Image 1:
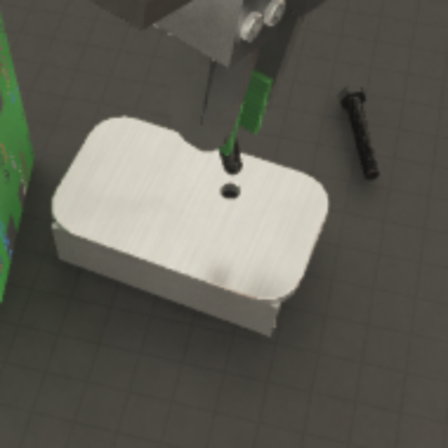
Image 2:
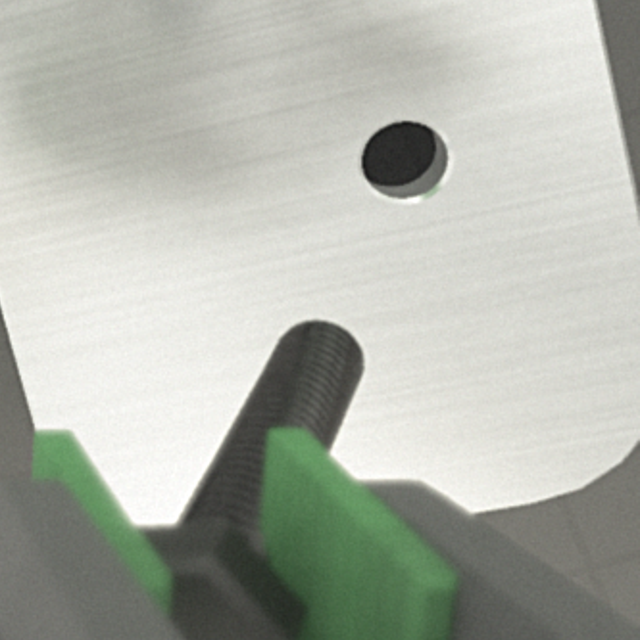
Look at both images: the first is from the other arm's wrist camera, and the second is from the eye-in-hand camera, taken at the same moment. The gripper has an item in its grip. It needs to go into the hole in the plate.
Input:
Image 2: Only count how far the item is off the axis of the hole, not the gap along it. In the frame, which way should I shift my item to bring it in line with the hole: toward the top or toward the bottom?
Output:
top
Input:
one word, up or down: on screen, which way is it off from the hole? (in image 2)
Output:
down
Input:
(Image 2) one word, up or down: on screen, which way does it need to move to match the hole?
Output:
up
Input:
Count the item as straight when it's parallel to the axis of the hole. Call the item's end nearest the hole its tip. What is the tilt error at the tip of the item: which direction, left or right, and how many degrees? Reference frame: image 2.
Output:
Right, 18°
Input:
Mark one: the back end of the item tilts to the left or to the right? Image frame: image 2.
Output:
left
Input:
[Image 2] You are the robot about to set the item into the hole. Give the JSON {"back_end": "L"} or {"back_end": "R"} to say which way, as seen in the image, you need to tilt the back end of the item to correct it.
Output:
{"back_end": "R"}
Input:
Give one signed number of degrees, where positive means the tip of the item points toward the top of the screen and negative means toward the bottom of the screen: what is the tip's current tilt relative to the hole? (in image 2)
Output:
2
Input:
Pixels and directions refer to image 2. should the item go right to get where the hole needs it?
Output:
yes
